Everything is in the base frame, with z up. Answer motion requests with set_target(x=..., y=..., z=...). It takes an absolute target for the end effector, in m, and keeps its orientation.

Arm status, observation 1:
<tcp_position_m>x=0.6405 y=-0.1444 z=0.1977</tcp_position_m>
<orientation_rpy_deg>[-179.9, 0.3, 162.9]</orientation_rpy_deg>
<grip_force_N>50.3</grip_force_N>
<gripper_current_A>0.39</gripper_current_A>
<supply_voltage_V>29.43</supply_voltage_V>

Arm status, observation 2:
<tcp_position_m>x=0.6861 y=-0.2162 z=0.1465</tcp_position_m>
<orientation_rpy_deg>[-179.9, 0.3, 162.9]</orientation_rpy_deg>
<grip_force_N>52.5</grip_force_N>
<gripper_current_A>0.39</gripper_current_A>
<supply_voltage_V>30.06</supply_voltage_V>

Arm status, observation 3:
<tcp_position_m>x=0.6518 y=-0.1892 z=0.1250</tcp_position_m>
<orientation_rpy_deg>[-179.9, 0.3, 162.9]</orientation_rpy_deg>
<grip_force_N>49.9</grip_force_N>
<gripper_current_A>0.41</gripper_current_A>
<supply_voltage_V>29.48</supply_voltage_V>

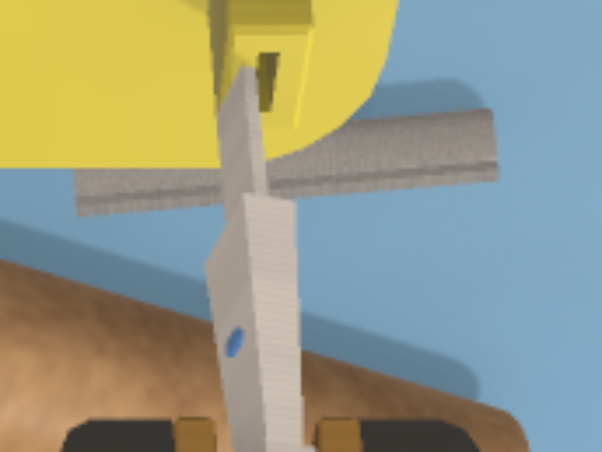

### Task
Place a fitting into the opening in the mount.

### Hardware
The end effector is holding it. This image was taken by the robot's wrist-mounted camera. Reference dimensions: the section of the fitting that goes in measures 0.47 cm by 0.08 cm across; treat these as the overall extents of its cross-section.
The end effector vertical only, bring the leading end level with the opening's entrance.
set_target(x=0.6518, y=-0.1892, z=0.1248)

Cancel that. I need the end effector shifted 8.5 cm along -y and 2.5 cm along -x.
set_target(x=0.6268, y=-0.2742, z=0.1250)

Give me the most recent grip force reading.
49.9 N
